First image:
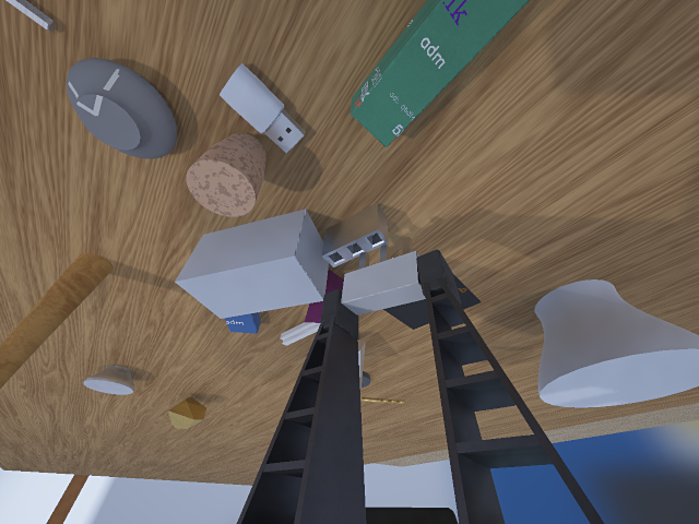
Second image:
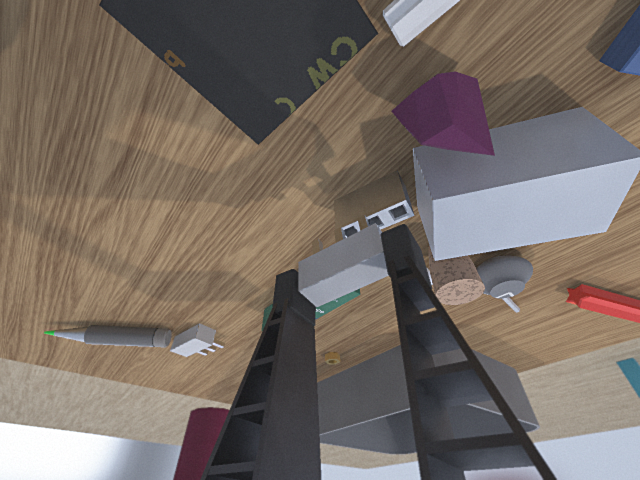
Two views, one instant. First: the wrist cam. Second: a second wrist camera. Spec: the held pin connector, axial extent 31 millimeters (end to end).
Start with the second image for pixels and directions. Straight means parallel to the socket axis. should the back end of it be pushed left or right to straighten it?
left
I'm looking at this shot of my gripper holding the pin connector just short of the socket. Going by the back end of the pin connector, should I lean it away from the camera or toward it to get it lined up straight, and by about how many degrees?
Away from the camera, 5°
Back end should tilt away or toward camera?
away
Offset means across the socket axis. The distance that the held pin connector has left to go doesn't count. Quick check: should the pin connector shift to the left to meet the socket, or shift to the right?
It should shift to the right.
